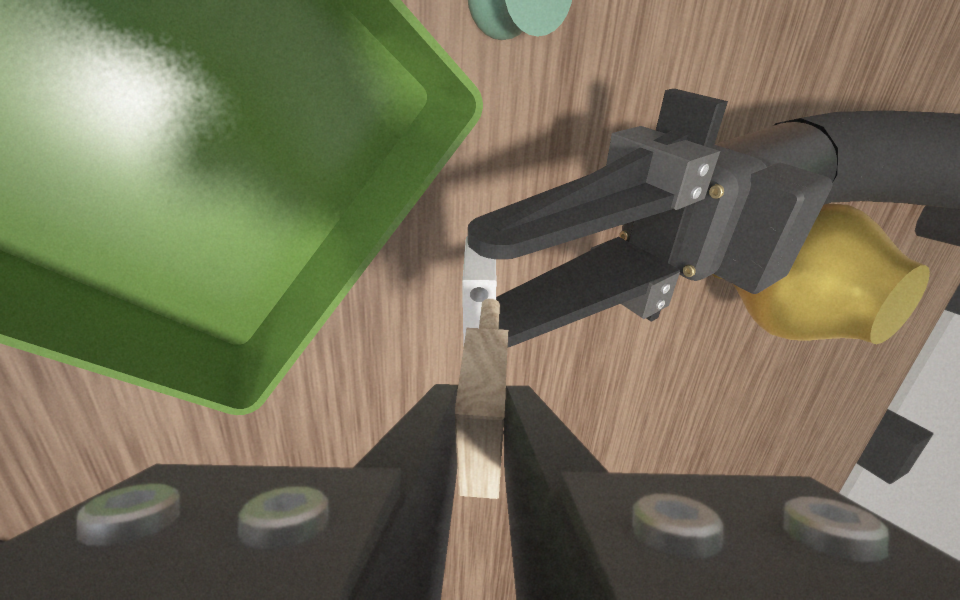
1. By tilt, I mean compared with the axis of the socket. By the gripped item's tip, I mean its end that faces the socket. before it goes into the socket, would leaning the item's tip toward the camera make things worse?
yes
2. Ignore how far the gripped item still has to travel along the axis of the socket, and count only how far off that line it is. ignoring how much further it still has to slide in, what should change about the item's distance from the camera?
make it farther
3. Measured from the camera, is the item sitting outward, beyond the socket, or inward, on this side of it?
Inward
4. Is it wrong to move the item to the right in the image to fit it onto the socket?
Yes
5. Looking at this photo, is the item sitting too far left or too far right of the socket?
It's sitting too far right.
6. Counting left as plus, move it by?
3.1 mm
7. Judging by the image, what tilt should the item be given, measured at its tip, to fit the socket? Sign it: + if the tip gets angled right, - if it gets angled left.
-4°
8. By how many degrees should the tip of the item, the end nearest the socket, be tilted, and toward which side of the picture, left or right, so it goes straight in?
4° to the left
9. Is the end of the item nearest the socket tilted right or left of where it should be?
right
